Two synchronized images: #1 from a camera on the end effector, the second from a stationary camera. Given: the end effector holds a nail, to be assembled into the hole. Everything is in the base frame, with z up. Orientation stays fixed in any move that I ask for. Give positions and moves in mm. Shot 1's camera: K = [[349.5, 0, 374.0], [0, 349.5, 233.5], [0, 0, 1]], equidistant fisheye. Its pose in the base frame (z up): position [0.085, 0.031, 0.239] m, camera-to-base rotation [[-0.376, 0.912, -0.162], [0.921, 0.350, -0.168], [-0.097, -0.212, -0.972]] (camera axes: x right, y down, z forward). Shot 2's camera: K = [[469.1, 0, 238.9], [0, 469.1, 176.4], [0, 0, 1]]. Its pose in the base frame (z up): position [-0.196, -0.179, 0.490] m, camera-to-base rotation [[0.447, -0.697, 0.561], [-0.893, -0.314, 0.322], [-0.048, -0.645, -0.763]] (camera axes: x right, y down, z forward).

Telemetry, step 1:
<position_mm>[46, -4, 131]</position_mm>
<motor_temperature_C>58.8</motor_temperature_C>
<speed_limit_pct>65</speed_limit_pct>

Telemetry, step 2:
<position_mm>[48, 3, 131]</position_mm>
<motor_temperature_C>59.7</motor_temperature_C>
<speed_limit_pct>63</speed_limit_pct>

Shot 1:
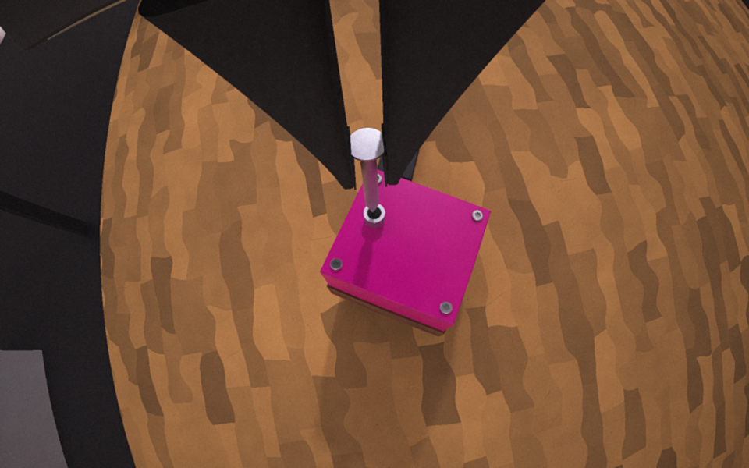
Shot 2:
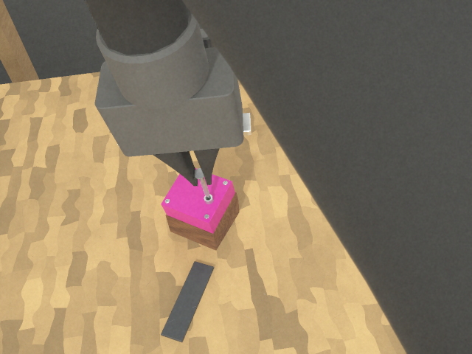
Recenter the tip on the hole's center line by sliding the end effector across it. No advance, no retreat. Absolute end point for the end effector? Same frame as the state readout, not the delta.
[48, 4, 131]
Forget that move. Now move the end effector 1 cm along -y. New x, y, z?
[48, -7, 131]
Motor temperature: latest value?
59.7 C
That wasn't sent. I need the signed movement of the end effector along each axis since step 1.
[2, 7, 0]
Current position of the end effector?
[48, 3, 131]
